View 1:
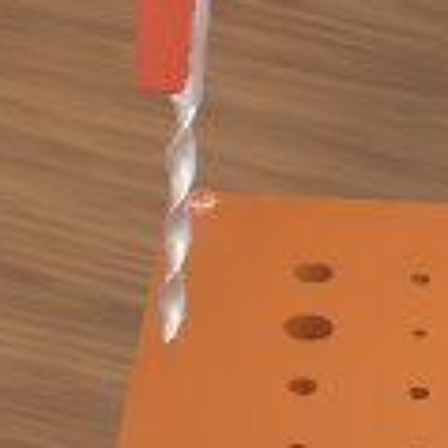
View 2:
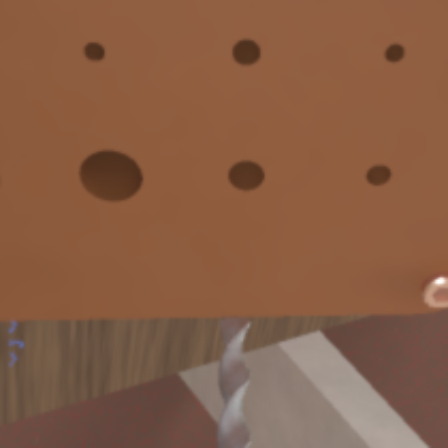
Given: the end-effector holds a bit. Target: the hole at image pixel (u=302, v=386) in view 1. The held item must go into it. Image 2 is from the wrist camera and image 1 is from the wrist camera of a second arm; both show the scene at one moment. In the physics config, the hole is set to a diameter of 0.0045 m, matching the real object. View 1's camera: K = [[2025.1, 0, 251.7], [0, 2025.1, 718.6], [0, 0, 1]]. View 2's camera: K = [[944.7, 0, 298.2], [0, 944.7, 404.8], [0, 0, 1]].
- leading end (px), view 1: [168, 335]
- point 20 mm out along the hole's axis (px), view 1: [308, 262]
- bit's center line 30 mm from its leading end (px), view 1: [182, 137]
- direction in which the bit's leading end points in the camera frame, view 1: [-0.09, 0.77, 0.64]
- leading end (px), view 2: [235, 322]
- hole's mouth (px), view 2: [246, 175]
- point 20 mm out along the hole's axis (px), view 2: [251, 286]
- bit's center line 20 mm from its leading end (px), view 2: [234, 431]
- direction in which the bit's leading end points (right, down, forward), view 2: [-0.04, -0.73, 0.69]
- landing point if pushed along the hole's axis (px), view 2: [234, 291]
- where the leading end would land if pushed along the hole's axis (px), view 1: [168, 372]
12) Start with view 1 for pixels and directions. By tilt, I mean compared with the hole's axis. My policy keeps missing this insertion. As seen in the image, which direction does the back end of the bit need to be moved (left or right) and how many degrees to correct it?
Left, 4 degrees
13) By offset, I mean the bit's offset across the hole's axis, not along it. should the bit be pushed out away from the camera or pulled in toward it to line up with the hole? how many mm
pulled in toward the camera, 3.0 mm
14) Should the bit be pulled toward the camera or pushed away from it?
pulled
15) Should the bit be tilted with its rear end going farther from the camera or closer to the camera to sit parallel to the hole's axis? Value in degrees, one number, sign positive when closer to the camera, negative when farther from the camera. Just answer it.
+1
